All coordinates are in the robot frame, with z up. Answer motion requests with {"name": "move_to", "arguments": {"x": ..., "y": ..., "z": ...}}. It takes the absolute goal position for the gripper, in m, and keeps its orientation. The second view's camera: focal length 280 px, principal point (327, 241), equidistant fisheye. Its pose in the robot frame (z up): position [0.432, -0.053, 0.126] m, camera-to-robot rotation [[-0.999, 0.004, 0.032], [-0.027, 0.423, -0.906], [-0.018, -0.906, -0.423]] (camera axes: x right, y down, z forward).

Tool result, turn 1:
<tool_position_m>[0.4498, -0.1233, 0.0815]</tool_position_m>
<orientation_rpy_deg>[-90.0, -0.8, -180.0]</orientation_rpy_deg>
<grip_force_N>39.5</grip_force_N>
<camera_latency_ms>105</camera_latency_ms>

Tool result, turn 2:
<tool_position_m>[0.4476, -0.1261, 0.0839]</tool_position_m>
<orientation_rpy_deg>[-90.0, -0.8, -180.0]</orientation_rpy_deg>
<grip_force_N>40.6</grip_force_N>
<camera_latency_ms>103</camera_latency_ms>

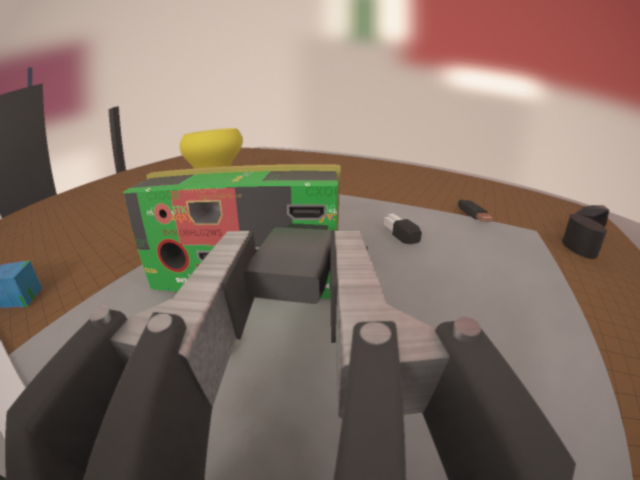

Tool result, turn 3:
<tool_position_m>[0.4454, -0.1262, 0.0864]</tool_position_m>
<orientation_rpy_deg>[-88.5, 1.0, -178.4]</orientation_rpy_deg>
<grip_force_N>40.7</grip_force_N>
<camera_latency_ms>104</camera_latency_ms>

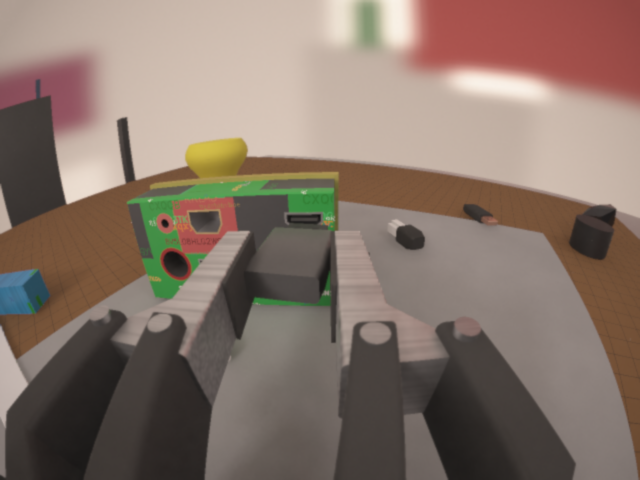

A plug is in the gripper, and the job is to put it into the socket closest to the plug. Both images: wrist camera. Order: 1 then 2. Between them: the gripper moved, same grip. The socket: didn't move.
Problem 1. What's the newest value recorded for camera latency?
104 ms

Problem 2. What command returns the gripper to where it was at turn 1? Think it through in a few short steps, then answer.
Now at [0.4454, -0.1262, 0.0864]
Move by [0.0044, 0.0029, -0.0049]
x: 0.4454 + 0.0044 = 0.4498
y: -0.1262 + 0.0029 = -0.1233
z: 0.0864 - 0.0049 = 0.0815
So: {"name": "move_to", "arguments": {"x": 0.4498, "y": -0.1233, "z": 0.0815}}
